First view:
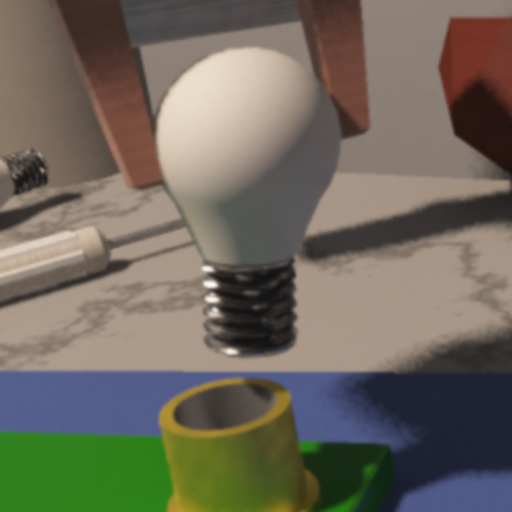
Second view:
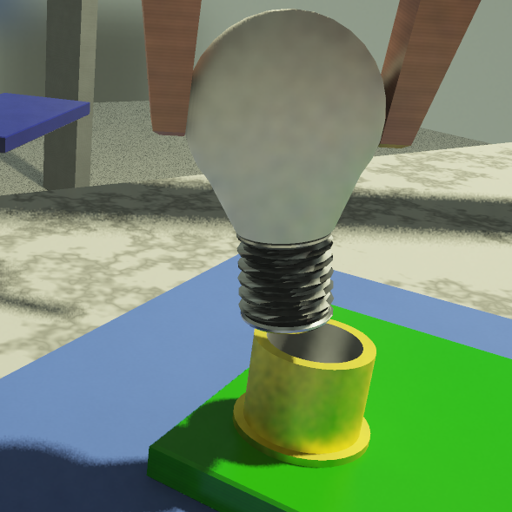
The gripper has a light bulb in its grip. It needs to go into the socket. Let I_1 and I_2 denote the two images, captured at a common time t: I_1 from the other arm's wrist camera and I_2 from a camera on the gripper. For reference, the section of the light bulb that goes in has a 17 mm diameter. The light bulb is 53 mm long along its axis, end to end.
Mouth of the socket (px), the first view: (224, 406)
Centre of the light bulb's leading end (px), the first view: (250, 343)
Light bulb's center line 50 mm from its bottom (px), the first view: (243, 65)
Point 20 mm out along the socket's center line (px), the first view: (203, 300)
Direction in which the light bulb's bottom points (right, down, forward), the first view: [0.05, 0.97, 0.23]
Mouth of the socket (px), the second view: (314, 339)
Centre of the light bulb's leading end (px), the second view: (285, 314)
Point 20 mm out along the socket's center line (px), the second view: (330, 243)
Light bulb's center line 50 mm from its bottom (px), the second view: (280, 29)
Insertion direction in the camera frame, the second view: [-0.07, 0.93, 0.36]
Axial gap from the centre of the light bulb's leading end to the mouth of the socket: 7.8 mm
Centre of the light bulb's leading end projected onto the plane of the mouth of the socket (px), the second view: (279, 352)
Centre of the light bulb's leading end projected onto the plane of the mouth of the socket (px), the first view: (258, 382)

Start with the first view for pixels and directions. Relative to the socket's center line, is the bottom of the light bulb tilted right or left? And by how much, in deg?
Left, 9°

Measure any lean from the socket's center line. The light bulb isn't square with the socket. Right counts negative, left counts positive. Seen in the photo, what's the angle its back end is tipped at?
-9°

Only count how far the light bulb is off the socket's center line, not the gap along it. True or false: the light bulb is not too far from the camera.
False

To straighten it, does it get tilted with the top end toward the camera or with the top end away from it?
Top toward

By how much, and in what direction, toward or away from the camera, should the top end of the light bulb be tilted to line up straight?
2° toward the camera

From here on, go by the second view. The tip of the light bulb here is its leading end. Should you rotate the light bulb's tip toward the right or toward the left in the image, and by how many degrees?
Toward the left, 9°

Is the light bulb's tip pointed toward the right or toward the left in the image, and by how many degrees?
Toward the right, 9°
